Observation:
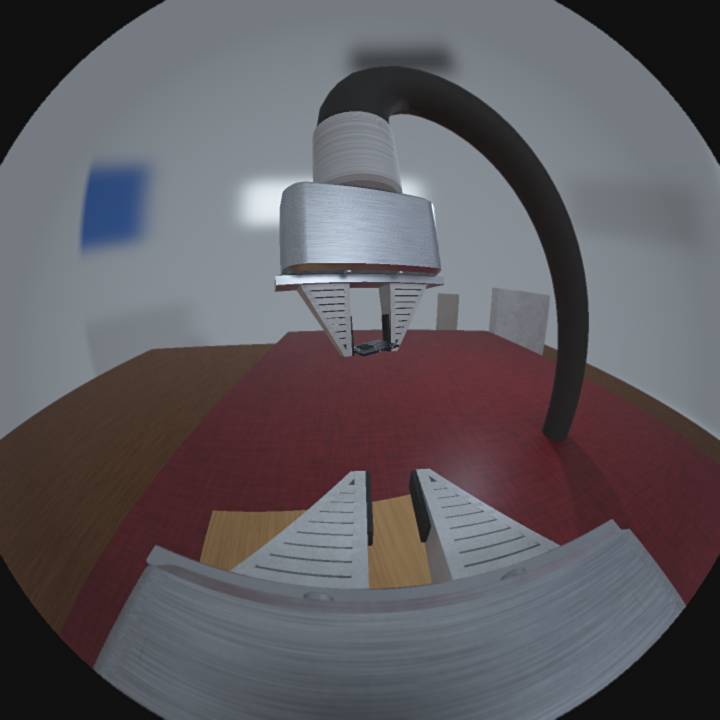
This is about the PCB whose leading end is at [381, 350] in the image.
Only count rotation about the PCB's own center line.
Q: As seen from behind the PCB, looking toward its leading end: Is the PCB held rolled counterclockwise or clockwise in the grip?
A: Clockwise

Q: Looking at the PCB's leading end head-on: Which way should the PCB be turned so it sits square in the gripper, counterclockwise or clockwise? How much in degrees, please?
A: 8° clockwise

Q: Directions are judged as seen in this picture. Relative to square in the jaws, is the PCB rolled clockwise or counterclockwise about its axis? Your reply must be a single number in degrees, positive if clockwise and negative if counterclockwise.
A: -8
